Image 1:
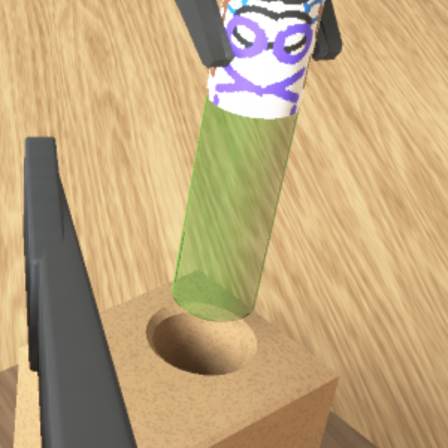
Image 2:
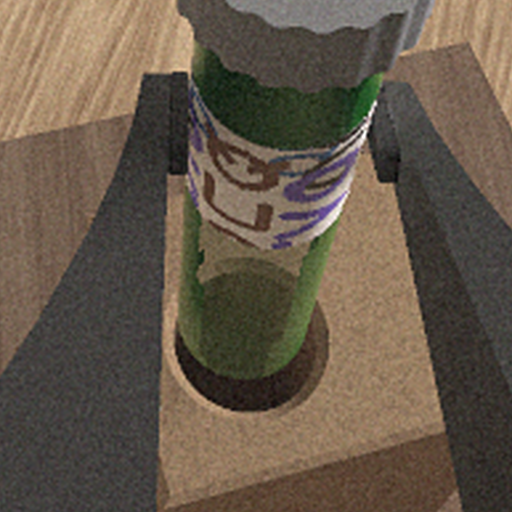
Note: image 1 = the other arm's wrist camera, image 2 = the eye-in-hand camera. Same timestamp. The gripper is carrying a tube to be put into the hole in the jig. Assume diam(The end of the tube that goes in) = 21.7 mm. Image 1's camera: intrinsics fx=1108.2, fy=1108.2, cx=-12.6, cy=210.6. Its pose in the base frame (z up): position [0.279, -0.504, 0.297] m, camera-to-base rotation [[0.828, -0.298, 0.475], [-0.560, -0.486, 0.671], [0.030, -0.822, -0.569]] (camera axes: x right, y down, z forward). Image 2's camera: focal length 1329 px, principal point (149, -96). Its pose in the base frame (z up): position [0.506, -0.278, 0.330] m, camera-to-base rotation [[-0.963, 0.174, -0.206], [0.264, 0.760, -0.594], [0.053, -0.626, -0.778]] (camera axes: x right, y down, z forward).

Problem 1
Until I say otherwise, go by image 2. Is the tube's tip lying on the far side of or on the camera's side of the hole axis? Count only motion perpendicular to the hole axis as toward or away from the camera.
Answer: camera's side

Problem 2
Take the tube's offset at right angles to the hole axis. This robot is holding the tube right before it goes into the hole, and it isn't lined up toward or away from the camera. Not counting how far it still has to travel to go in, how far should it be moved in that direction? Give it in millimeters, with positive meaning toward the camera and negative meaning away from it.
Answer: -1.7 mm
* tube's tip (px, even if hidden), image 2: (241, 315)

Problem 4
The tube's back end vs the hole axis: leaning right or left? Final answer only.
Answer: left

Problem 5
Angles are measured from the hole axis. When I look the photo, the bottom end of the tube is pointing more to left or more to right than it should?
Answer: right
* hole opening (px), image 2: (246, 335)
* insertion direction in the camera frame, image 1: [-0.03, 0.82, 0.57]
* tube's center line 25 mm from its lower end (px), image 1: (229, 217)
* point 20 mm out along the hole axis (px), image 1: (212, 278)
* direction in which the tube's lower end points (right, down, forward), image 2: [0.00, 0.58, 0.81]
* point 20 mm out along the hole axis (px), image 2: (259, 289)

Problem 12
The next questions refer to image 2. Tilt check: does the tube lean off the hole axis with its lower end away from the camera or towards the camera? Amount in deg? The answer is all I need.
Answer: 3.8 deg away

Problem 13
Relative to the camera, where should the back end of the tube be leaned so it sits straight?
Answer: Away from the camera
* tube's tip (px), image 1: (212, 299)
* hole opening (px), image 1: (201, 337)
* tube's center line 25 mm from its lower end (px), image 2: (251, 260)
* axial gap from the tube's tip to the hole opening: 11.6 mm
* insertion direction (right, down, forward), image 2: [-0.05, 0.63, 0.78]
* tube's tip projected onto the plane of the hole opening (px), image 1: (206, 333)
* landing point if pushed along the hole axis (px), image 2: (234, 341)

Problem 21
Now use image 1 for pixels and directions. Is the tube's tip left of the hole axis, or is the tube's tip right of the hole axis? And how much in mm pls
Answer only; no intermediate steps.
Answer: 1.1 mm right

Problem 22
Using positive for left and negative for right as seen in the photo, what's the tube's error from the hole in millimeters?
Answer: -1.1 mm

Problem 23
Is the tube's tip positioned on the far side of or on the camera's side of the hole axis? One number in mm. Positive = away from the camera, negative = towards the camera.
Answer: 2.1

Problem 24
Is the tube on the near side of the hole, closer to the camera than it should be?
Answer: No
